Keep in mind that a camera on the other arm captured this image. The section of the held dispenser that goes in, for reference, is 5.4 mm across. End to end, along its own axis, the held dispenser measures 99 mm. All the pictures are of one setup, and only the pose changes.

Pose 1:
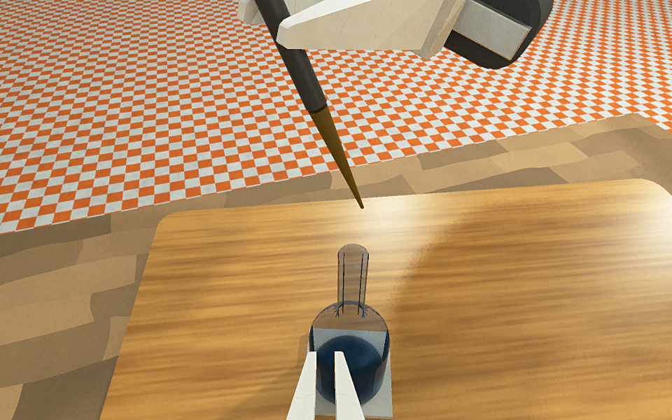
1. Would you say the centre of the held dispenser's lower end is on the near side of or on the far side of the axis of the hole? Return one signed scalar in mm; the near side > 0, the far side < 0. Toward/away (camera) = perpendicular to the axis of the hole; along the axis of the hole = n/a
1.0
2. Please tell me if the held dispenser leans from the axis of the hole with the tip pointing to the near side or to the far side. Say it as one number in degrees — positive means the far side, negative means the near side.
0
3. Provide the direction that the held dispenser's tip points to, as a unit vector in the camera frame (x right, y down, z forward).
[0.35, 0.70, 0.62]

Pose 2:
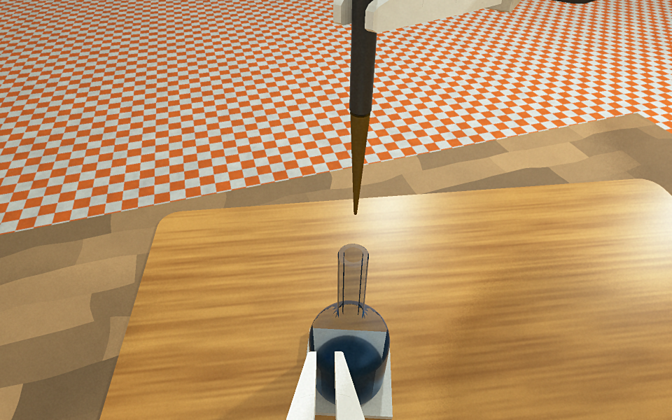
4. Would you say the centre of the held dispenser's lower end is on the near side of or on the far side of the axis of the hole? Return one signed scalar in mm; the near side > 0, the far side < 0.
0.0
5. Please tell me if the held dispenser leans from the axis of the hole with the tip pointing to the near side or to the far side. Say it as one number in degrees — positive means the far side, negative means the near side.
0
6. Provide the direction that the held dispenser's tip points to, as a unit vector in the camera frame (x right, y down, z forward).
[-0.01, 0.73, 0.69]

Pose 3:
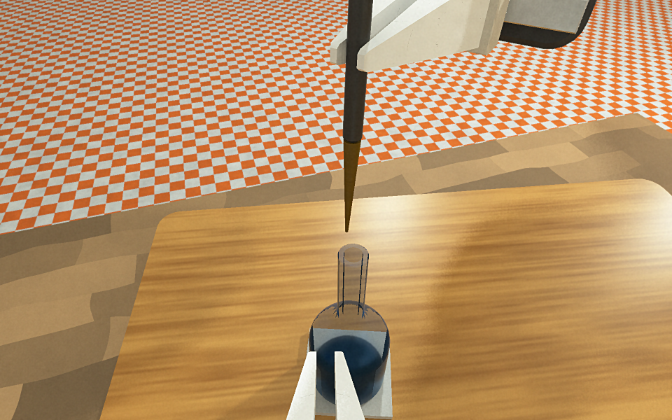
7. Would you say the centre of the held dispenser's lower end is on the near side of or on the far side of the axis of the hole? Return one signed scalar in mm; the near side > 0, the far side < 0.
-3.9
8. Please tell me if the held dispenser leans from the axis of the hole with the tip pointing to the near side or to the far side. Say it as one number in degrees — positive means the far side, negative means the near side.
-4
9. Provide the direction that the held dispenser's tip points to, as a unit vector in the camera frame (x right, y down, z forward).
[-0.03, 0.77, 0.63]

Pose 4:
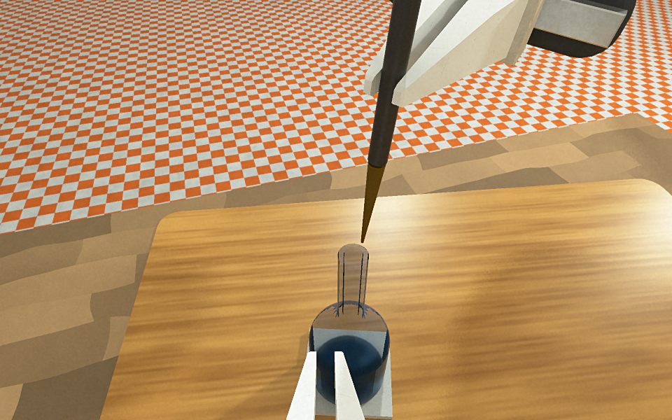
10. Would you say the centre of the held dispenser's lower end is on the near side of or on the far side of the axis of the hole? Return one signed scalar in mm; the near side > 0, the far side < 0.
-2.5
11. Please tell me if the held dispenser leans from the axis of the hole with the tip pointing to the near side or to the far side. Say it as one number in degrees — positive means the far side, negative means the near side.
3
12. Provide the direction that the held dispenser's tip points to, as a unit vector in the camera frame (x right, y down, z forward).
[-0.08, 0.69, 0.72]

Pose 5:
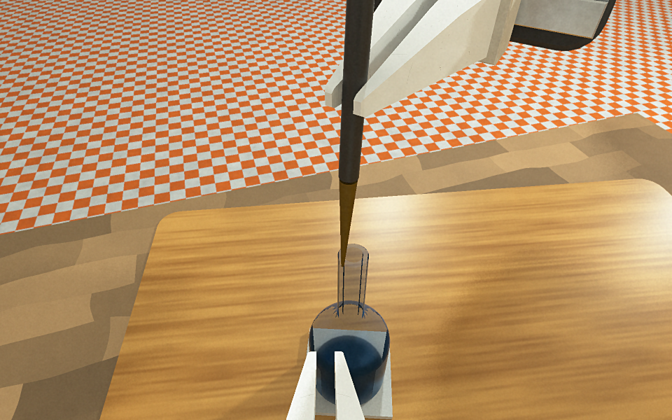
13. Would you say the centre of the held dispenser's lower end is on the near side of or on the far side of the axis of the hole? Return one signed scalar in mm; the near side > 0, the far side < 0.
7.3
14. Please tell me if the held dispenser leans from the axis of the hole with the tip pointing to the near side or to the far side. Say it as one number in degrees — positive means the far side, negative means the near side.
-3
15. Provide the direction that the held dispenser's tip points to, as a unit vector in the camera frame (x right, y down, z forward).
[-0.04, 0.76, 0.65]

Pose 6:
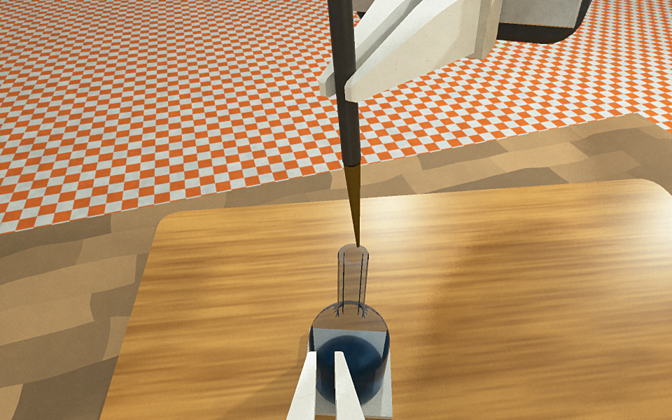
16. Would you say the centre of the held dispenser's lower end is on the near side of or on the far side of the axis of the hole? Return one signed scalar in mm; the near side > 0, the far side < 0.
-3.6
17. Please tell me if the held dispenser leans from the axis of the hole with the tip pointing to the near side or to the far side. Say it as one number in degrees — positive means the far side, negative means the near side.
-2
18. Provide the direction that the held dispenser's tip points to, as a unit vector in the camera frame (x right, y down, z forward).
[0.08, 0.76, 0.65]

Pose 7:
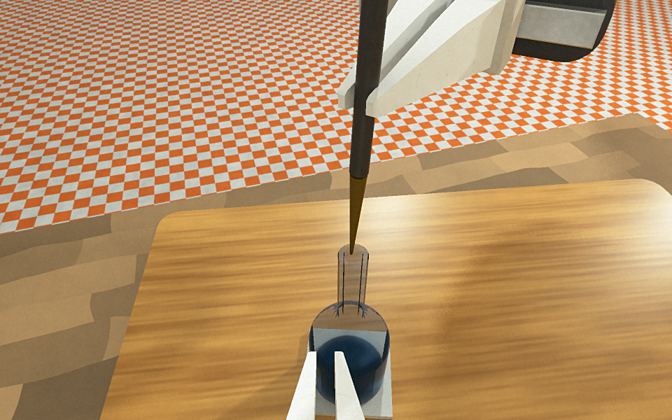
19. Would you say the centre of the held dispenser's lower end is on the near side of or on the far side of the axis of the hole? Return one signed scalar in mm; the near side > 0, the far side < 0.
0.2
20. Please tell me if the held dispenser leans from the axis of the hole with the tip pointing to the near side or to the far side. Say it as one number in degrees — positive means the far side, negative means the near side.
1
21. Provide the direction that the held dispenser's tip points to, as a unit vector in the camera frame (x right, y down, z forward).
[-0.04, 0.72, 0.70]
